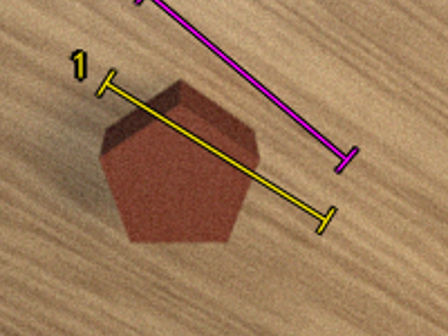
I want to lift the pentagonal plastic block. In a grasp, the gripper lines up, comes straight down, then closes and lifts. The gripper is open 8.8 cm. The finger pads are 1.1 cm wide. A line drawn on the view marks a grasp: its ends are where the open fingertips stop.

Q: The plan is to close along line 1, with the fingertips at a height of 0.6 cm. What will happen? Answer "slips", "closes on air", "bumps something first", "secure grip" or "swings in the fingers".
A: secure grip
